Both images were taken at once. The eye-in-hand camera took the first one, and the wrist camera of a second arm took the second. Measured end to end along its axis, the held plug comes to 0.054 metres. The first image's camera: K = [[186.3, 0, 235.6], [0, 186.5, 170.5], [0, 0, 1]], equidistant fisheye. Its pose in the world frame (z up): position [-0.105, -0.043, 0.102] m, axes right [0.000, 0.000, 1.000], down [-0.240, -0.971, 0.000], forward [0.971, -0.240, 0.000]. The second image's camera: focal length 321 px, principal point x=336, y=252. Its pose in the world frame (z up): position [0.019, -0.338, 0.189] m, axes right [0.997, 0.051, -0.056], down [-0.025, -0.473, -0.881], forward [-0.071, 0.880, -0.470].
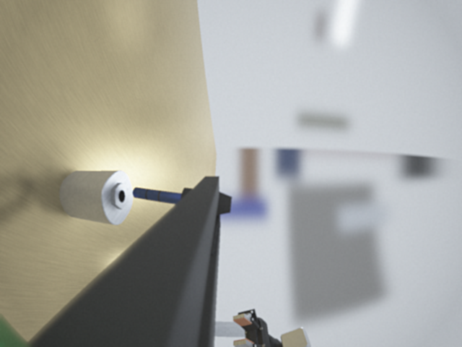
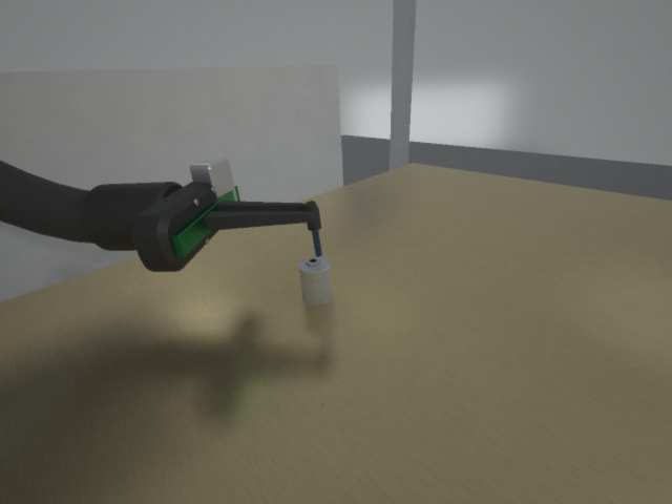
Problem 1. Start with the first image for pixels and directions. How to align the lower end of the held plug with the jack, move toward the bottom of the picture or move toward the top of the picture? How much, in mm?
Down, 3 mm
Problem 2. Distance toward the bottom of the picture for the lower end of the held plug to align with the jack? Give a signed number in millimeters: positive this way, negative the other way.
3
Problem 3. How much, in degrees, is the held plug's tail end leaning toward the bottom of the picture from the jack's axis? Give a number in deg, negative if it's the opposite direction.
5
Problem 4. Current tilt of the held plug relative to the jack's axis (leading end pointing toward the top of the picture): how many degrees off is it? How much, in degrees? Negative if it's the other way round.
5
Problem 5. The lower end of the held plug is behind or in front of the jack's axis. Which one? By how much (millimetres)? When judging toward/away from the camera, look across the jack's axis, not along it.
Behind, 5 mm
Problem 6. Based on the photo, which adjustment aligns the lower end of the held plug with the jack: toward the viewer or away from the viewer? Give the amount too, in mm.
Toward, 5 mm
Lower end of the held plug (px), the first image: x=134, y=192
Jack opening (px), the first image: x=121, y=196
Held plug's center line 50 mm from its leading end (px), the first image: x=222, y=203
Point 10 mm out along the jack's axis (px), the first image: x=137, y=197
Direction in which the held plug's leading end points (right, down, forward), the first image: [-1.00, -0.09, 0.02]
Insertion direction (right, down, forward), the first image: [-1.00, 0.00, 0.00]
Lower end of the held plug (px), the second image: x=318, y=255
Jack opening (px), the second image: x=313, y=260
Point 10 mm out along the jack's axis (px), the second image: x=312, y=251
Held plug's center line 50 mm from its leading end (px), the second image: x=311, y=207
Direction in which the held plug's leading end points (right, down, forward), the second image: [0.10, 0.84, 0.54]
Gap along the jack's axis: 5 mm
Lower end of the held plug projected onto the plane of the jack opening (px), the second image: x=319, y=260
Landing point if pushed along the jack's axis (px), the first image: x=127, y=191
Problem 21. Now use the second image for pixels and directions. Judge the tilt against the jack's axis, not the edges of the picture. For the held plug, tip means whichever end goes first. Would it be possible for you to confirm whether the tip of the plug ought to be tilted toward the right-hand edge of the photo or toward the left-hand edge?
It ought to be tilted toward the left-hand edge.
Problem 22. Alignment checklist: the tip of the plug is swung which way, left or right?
right
